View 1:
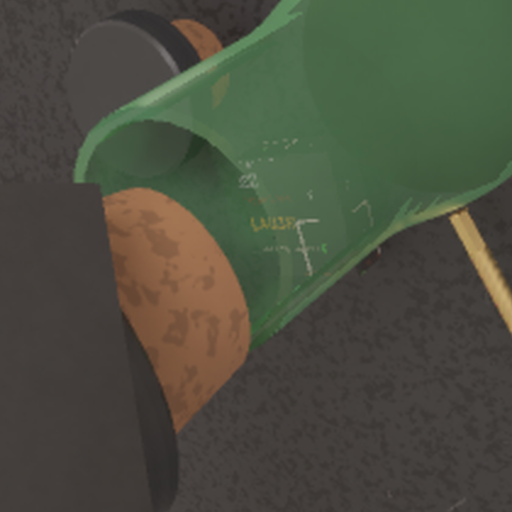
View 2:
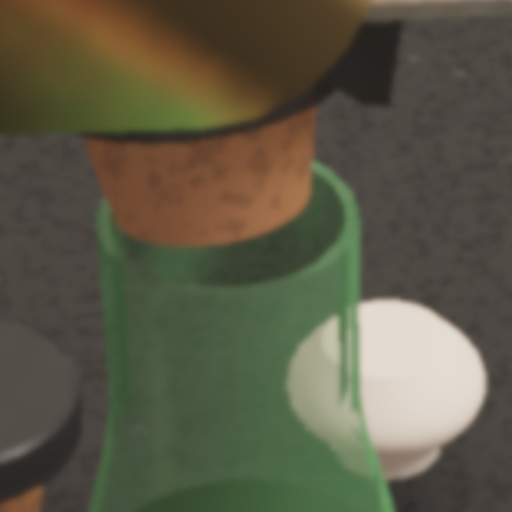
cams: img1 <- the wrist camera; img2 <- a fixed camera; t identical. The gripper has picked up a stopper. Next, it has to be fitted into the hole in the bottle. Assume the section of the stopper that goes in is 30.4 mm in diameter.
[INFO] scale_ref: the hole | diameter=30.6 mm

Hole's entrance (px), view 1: (174, 238)
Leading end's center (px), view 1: (174, 284)
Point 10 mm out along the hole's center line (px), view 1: (122, 275)
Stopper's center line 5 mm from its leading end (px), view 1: (142, 304)
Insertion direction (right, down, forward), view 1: [0.69, -0.52, 0.51]
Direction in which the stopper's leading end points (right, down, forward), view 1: [0.79, -0.50, 0.35]
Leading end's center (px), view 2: (211, 201)
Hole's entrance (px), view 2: (228, 217)
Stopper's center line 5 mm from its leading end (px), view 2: (206, 166)
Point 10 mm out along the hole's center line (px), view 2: (225, 153)
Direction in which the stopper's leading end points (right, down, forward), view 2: [0.07, 0.85, 0.52]
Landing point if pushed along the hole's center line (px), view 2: (213, 236)
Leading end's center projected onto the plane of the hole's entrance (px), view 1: (202, 263)
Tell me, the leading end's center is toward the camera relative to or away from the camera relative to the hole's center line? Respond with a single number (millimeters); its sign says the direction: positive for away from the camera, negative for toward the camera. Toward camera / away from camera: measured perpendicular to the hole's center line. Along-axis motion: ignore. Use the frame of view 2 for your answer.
-4.3
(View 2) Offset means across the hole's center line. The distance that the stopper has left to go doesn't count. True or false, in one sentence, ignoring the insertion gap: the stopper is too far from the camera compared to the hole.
False, it is not too far from the camera.
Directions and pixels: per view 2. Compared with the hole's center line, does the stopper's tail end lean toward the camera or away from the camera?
Away
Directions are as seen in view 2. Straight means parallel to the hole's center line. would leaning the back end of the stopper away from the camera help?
no
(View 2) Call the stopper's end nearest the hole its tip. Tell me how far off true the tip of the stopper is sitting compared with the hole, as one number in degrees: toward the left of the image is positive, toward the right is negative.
-5°
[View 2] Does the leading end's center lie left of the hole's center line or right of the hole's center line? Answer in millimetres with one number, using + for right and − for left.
-2.0
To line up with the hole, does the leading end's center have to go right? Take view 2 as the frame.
Yes
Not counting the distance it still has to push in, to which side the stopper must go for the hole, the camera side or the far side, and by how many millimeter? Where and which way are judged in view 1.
To the far side, 1.4 mm.
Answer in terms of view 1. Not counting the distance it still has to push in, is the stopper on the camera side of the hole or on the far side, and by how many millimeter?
On the camera side, 1.4 mm.
